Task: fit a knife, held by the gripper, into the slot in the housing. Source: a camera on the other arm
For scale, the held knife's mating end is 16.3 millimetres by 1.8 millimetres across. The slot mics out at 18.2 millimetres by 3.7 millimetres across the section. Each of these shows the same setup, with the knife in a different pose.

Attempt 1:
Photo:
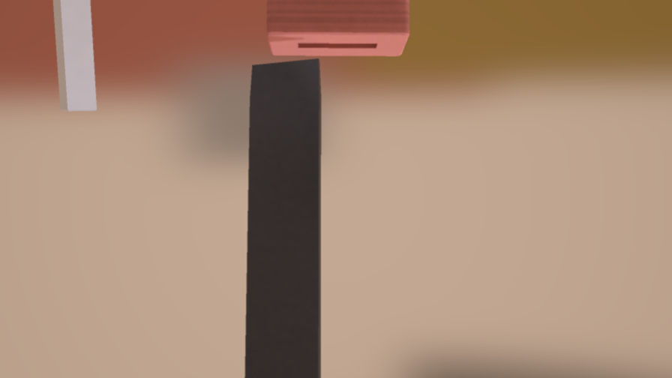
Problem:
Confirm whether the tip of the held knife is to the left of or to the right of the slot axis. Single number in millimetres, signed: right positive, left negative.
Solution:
-12

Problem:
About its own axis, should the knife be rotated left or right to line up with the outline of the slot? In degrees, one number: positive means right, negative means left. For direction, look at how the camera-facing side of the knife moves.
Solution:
16

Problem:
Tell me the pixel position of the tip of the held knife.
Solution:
(285, 62)

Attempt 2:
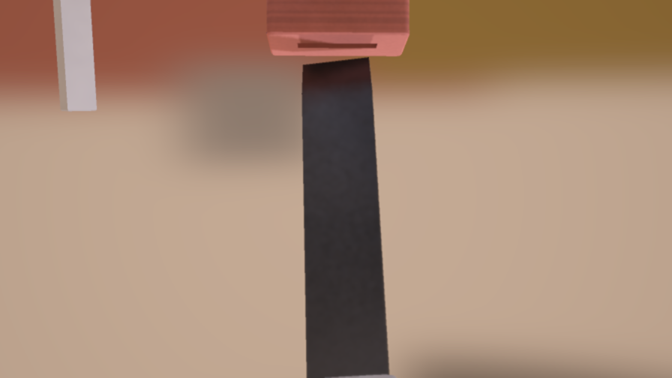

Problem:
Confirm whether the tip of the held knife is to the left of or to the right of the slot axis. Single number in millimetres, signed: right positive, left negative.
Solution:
0

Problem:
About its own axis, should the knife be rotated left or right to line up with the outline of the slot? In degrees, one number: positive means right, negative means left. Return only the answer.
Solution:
10

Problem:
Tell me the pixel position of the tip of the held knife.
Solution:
(335, 61)

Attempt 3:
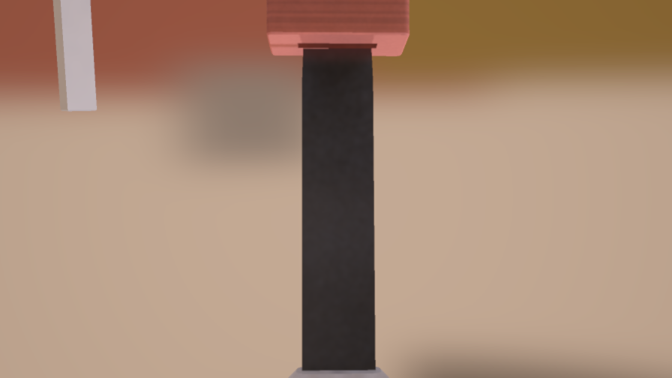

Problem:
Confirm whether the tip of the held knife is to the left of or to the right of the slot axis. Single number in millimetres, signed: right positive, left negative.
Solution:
0

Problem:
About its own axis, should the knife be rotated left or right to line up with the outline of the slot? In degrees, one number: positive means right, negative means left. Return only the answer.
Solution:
0

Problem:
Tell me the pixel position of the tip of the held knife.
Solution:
(337, 48)

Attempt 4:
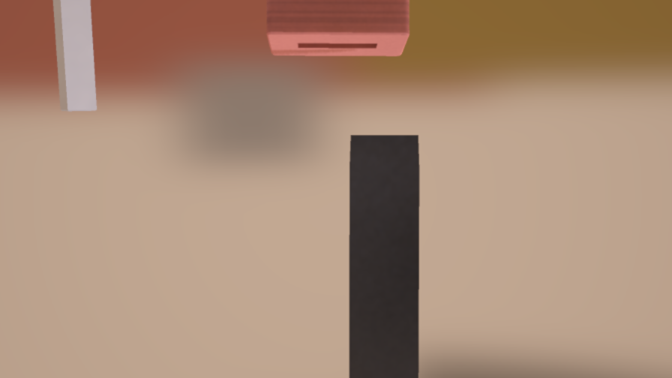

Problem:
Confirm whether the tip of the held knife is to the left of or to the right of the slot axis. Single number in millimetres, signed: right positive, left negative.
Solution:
11

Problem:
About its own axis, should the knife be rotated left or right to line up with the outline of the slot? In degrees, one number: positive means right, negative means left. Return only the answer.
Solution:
3

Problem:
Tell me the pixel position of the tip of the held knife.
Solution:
(384, 135)
